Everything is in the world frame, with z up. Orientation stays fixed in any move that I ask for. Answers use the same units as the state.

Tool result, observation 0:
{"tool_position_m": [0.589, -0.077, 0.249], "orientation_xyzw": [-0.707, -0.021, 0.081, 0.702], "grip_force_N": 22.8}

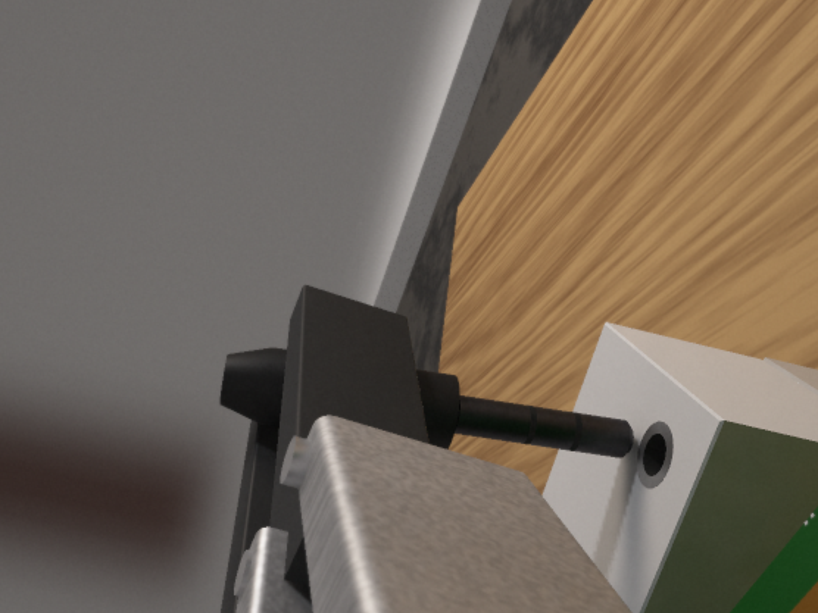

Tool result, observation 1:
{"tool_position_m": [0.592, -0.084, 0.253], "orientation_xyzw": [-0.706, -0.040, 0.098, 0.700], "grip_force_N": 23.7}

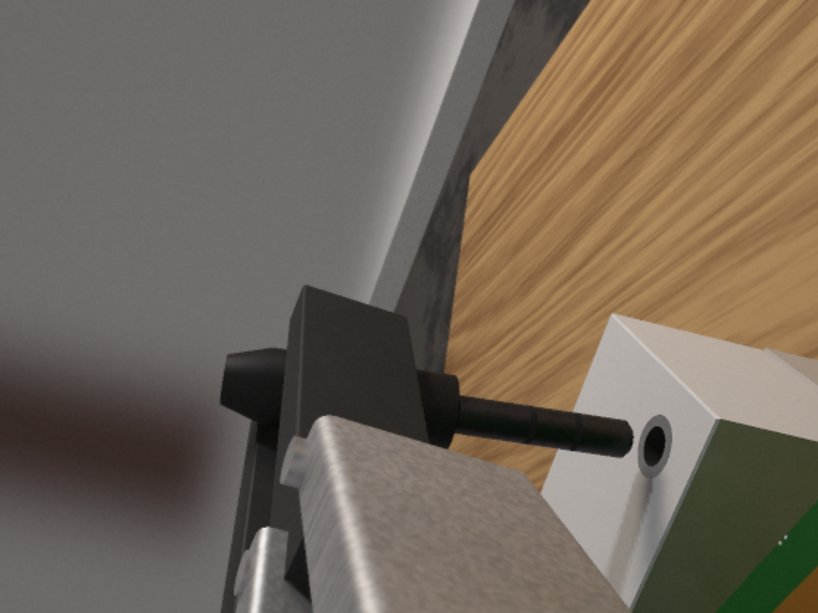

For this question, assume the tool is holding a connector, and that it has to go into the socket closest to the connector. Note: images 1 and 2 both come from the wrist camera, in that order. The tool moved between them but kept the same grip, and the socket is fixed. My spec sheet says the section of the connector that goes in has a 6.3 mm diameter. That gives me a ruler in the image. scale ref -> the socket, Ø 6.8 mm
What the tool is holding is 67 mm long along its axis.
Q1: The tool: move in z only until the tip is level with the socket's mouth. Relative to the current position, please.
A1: [0.000, 0.000, -0.005]
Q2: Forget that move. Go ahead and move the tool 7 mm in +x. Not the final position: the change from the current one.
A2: [0.007, 0.000, 0.000]
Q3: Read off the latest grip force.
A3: 23.7 N
